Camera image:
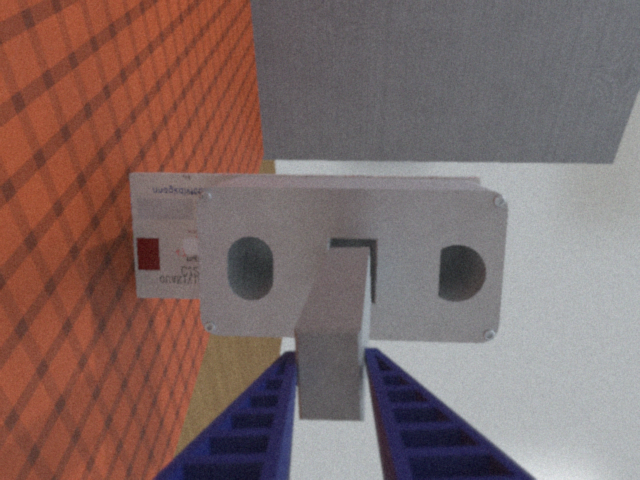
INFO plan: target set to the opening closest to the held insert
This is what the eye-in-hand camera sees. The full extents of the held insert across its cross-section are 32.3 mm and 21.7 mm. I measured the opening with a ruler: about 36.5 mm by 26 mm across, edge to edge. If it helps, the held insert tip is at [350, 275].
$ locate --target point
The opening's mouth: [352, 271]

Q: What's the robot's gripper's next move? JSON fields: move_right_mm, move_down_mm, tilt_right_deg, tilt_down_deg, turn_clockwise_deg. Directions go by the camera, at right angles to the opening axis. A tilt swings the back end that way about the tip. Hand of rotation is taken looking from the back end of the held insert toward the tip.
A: {"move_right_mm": 1.0, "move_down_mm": -1.3, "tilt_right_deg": 3, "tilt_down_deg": 0, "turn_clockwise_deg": 3}
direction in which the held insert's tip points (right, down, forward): [0.11, -0.20, 0.97]
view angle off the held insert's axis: 16°
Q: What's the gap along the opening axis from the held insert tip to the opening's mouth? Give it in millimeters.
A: Can't tell exactly when looking along the axis: about 0 to 9 mm. A side view would help.
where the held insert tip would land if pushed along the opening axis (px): [350, 273]
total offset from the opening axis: 2 mm
